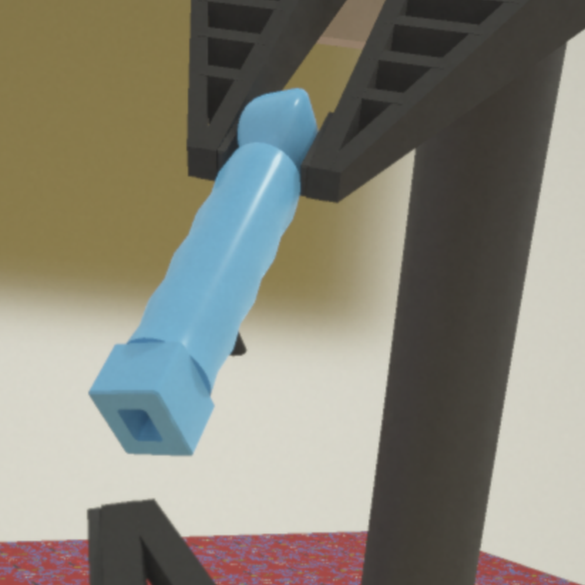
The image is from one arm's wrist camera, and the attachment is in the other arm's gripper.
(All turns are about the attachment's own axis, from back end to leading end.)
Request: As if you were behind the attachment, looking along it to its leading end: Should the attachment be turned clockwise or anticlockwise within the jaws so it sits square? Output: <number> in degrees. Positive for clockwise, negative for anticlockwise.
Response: -20
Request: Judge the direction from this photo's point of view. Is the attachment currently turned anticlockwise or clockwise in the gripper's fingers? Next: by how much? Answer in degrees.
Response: 20° anticlockwise
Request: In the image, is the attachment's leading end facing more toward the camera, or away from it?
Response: Toward
